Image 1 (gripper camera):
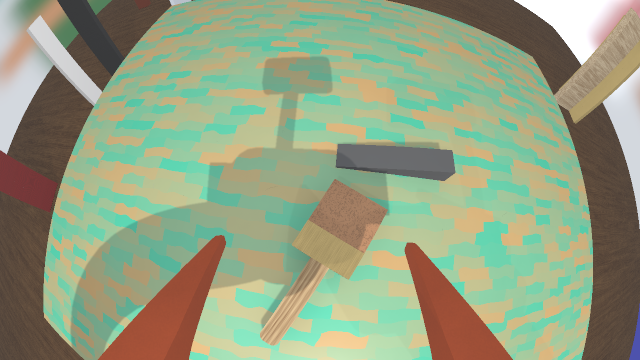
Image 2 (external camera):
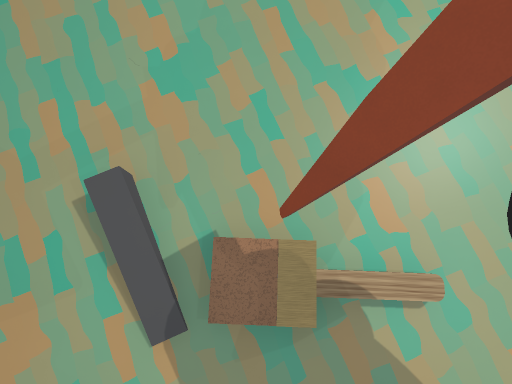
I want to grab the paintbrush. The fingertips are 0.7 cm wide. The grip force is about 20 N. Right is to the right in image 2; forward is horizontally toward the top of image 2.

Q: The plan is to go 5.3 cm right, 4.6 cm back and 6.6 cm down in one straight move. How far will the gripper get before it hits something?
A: All the way
